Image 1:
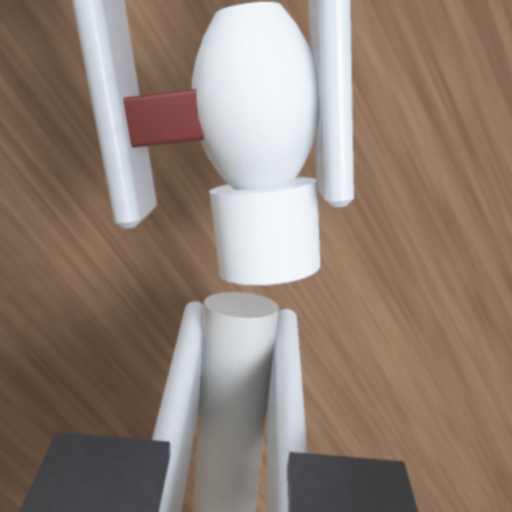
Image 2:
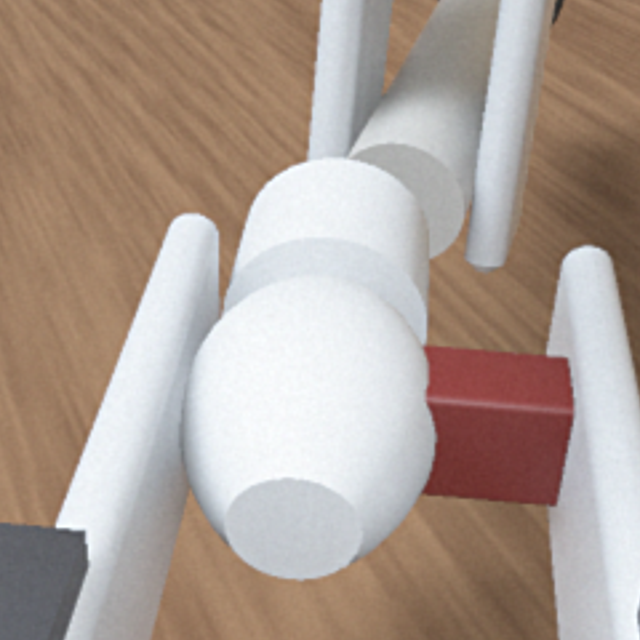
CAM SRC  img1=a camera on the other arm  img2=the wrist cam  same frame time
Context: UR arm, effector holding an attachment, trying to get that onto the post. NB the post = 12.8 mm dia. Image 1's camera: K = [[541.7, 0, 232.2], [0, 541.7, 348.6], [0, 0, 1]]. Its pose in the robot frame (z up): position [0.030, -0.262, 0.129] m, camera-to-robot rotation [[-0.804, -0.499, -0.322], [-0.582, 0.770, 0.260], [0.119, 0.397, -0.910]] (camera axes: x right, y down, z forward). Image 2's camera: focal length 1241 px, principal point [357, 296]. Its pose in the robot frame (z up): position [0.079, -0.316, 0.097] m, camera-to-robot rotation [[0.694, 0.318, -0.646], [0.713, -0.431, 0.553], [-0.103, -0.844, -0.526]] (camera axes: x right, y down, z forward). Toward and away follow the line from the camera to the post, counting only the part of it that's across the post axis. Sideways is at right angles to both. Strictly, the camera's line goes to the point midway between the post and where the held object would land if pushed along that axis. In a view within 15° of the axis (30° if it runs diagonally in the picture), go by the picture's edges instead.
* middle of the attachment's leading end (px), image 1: [269, 270]
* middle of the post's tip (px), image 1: [241, 304]
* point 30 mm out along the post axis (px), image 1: [257, 113]
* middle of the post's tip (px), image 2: [397, 204]
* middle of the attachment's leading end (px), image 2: [337, 239]
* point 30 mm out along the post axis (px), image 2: [311, 386]
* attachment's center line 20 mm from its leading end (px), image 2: [317, 369]
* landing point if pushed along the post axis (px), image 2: [353, 210]
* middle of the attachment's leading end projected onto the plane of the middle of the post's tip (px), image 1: [266, 303]

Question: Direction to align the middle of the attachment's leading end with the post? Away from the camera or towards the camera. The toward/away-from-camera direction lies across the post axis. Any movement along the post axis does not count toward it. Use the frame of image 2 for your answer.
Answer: towards

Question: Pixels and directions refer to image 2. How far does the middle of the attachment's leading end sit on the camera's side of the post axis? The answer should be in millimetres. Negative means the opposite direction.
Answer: -3

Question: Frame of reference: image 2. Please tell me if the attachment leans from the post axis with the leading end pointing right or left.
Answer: left

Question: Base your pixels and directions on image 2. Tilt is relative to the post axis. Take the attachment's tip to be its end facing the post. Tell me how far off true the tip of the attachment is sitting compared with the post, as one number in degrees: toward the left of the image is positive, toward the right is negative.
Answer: 10°

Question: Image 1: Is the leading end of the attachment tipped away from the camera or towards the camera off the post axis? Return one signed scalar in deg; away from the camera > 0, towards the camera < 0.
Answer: 0

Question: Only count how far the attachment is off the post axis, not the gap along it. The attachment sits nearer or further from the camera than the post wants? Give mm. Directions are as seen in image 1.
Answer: Further, 2 mm.

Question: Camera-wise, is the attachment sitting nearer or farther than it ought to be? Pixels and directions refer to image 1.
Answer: farther

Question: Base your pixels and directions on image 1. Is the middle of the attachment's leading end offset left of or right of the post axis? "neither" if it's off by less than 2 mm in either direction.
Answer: right

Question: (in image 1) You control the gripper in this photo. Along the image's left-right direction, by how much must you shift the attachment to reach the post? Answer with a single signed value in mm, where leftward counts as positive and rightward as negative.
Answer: +4 mm
